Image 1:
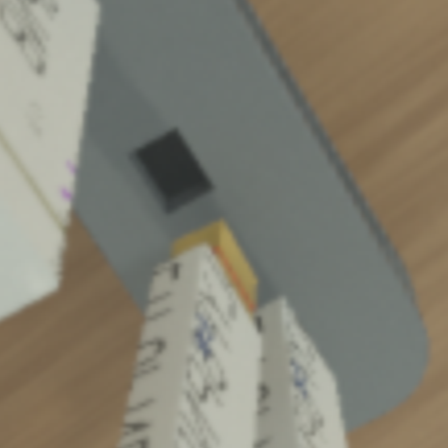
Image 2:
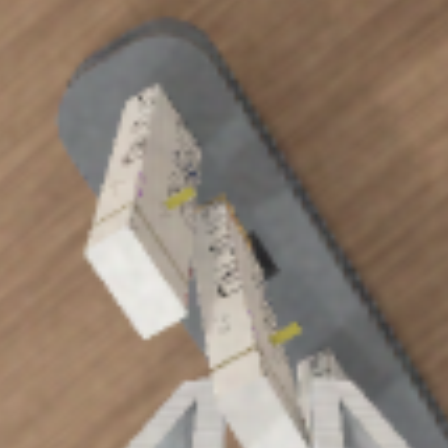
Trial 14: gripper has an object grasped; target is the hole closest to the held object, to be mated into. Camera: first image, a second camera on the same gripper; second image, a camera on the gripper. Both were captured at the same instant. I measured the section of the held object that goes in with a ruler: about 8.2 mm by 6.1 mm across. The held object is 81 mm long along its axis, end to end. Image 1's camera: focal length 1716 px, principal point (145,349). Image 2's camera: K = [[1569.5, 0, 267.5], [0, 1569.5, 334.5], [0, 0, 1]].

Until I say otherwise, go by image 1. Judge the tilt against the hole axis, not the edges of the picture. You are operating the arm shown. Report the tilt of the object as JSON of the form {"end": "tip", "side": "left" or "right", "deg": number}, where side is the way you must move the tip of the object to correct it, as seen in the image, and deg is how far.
{"end": "tip", "side": "left", "deg": 4.6}
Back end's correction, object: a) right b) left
a
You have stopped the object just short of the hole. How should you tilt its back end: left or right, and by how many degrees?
Right, 4.6°
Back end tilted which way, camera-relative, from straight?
Away from the camera.
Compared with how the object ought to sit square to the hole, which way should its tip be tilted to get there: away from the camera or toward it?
Away from the camera
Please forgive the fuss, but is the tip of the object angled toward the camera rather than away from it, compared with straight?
Yes
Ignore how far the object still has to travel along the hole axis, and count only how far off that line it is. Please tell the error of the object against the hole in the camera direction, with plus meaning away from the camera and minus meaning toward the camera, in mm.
+8 mm
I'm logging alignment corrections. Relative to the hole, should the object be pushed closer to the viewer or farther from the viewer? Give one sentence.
It should be pushed closer to the viewer.
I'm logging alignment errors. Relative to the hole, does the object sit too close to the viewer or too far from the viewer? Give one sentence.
It sits too far from the viewer.
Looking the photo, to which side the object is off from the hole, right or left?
Right
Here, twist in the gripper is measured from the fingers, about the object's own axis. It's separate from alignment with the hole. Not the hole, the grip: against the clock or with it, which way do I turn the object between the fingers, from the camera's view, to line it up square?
with
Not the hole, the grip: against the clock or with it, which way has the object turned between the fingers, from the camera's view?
against
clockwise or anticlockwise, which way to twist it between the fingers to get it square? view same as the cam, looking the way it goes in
clockwise
